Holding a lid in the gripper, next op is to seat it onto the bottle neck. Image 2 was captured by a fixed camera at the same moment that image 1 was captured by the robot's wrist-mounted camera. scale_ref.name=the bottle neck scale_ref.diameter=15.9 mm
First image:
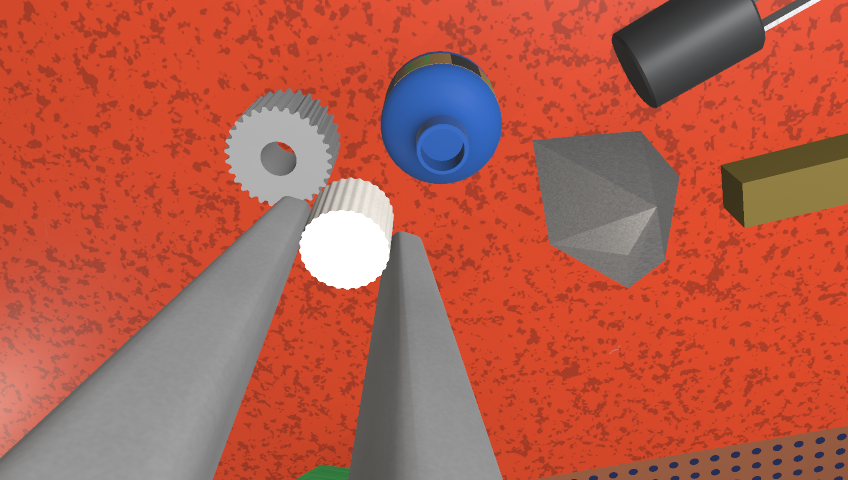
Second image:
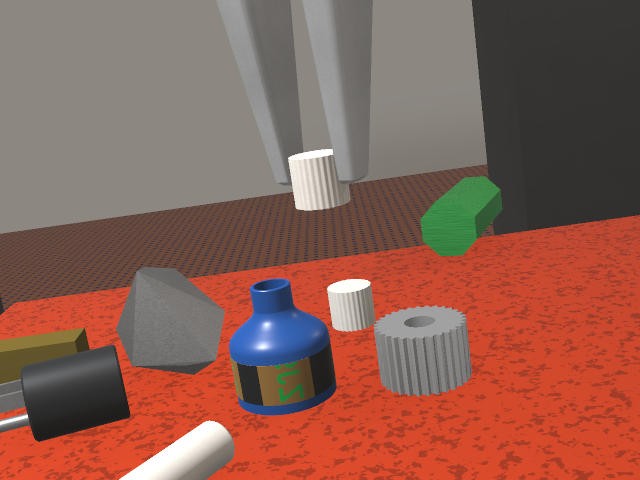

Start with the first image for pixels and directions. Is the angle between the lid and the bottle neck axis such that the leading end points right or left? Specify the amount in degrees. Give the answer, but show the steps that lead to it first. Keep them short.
Leading end at [353, 215]
10 mm back along its center line: [348, 232]
If it were straight, that would be at [348, 232]
The difference has a component of 0.0 px right
At about 4.09 px/mm, that's 0.0 / 4.09 = 0.0 mm
Its back end leans asin(0.0 / 10) = 0° that way
Answer: 0 degrees
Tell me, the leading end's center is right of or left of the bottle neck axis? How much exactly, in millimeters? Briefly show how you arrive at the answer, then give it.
Leading end at [353, 215], bottle neck at [442, 150]
Gap along the axis ≈ 28.3 mm
Pushed straight on, it lands at [363, 175]
Its miss has a component of 76.5 px left
Scale that way ≈ 3.36 px/mm
Offset = 76.5 / 3.36 = 22.8 mm
Answer: left, 22.8 mm
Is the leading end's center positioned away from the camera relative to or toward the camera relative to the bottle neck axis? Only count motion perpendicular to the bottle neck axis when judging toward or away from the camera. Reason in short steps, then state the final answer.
The first image: leading end at [353, 215], bottle neck at [442, 150]
The second image: leading end at [323, 203], bottle neck at [269, 284]
Let g be the gap along the axis, d the offset away from the first image's camera, and s the offset to the right in the first image
s ≈ -22.7 mm
In the first image it looks 15.1 mm out along the axis: 0.33 g + 0.93 d + 0.17 s = 15.1
In the second image it looks 26.9 mm out along the axis: 0.96 g + 0.25 d + 0.12 s = 26.9
Solving: g = 28.2 mm, d = 10.4 mm
Answer: away
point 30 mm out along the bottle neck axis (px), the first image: [445, 190]
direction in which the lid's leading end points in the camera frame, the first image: [0.01, -0.47, 0.89]
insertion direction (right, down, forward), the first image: [0.01, -0.47, 0.89]
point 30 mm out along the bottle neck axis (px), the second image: [257, 209]
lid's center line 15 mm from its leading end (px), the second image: [317, 164]
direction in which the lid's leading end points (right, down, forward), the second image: [0.14, 0.96, 0.23]
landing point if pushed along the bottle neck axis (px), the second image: [333, 274]
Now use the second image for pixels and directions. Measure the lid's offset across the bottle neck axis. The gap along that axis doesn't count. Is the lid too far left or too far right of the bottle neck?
right
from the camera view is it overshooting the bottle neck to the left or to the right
to the right
